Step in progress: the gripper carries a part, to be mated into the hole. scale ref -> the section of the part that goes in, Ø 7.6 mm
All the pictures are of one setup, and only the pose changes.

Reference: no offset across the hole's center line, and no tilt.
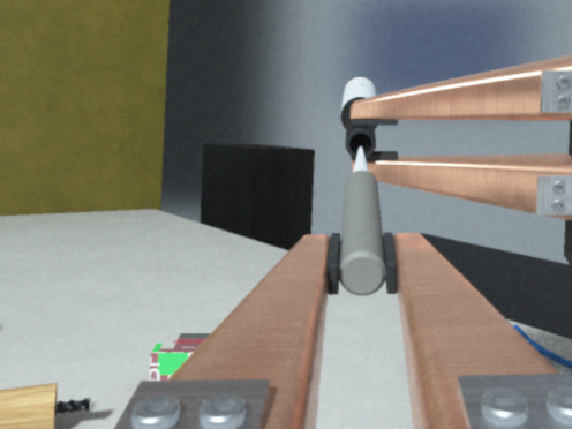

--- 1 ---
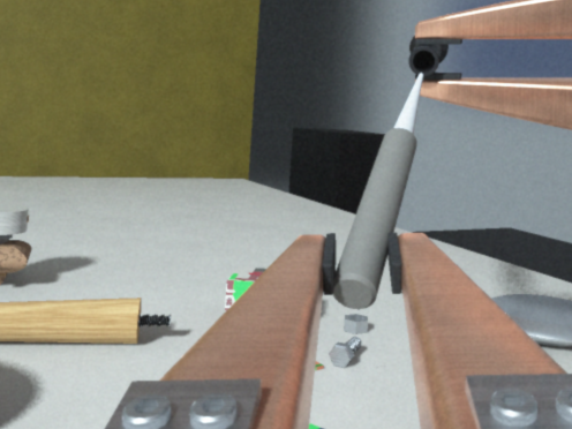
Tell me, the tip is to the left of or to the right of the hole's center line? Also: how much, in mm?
0.2 mm right
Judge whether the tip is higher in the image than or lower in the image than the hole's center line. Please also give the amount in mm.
2.2 mm lower
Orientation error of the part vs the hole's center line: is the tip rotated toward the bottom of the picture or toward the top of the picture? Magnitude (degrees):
16° up
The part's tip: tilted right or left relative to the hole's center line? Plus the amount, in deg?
5° right
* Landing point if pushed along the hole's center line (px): x=424, y=66

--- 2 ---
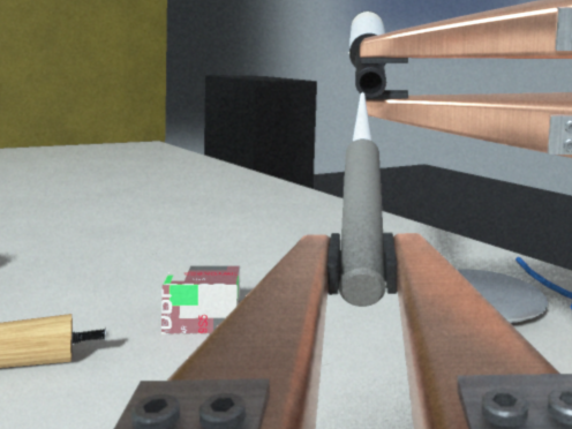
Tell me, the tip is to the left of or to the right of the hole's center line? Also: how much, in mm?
3.5 mm left
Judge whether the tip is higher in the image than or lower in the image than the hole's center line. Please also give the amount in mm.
2.1 mm lower
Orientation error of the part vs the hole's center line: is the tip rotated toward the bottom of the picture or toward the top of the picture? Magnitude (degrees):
6° up
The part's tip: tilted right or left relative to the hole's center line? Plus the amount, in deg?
0°
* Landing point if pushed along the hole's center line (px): x=362, y=87

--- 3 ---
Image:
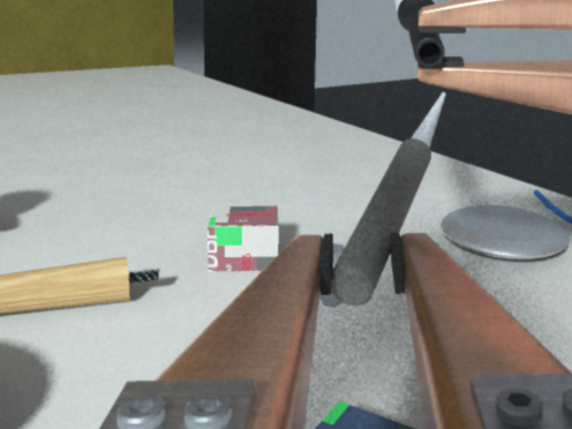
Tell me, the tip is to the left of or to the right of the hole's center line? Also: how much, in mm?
0.5 mm right
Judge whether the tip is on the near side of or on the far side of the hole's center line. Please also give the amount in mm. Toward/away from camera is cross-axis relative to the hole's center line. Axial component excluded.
8.0 mm to the far side
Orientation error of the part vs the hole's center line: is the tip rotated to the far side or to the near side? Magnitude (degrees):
6° to the far side
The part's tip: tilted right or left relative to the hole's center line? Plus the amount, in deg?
16° right
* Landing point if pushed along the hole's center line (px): x=435, y=69

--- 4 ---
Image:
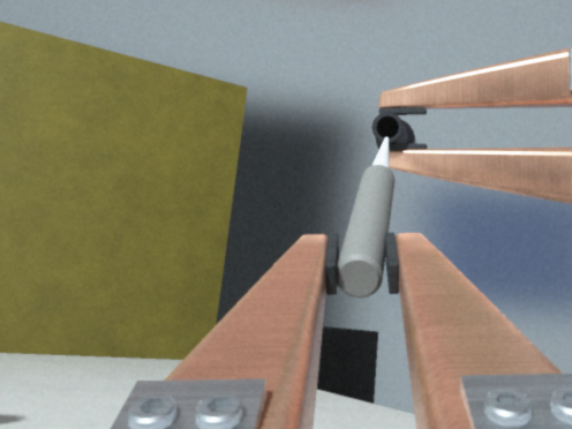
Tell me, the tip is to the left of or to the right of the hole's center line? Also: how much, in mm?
0.1 mm right
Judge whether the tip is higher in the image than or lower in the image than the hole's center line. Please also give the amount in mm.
5.5 mm lower
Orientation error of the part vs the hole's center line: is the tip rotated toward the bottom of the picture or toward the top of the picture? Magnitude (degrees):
19° up
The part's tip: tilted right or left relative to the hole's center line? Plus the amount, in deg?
0°
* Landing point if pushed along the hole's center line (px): x=387, y=140

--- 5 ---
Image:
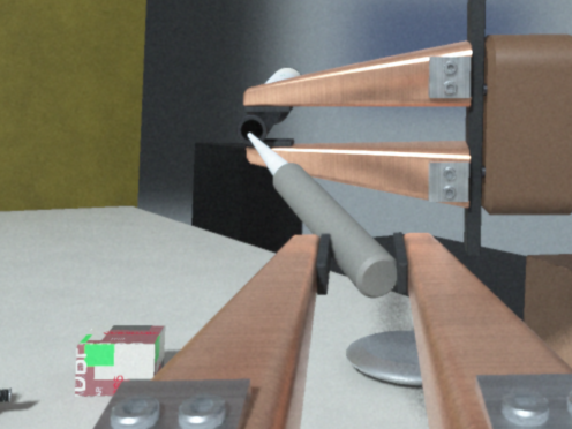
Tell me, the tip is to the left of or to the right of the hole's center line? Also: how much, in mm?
2.0 mm right
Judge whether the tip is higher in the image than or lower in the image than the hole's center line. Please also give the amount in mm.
1.8 mm higher
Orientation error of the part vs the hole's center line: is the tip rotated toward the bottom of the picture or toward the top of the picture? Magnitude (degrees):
4° up
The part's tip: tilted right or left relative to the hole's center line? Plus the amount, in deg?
23° left
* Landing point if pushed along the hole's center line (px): x=256, y=126

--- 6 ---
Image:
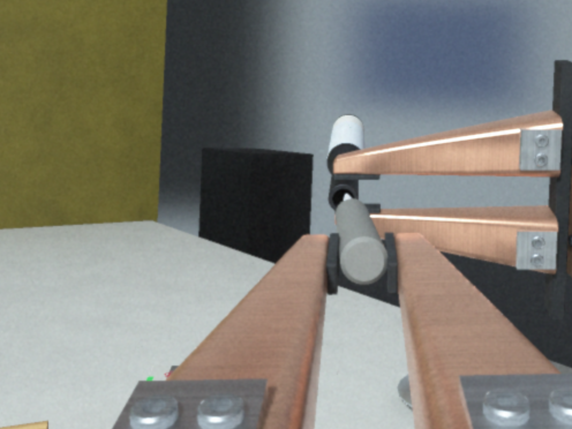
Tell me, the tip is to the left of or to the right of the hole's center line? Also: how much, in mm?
1.3 mm right
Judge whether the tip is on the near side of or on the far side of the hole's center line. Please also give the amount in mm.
5.0 mm to the near side
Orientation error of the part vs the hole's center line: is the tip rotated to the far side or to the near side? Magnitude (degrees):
11° to the far side
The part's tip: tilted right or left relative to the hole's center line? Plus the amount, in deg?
2° left
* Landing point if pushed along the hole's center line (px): x=347, y=188

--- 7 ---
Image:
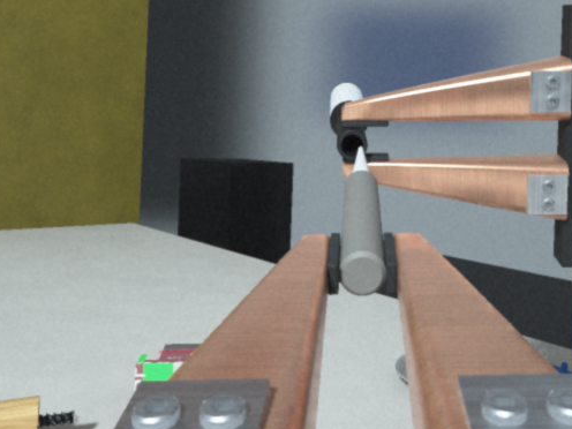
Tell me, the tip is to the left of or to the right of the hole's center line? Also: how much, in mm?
3.3 mm right
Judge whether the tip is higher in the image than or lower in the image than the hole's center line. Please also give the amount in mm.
0.5 mm higher
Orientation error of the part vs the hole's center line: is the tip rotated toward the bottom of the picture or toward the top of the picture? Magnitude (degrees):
1° up
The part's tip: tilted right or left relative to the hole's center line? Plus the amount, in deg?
2° right
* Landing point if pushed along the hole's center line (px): x=359, y=144
